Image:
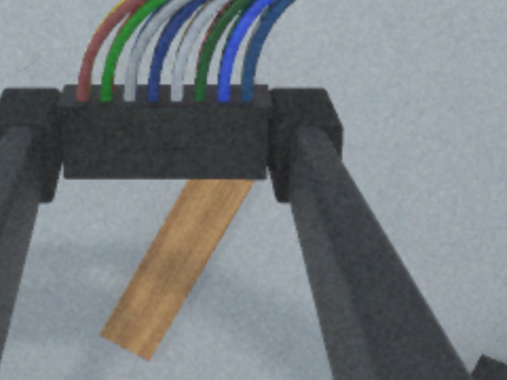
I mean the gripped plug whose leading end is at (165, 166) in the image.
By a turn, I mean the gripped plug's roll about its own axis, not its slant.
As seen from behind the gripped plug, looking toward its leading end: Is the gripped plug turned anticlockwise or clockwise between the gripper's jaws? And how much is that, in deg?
clockwise, 2.1°
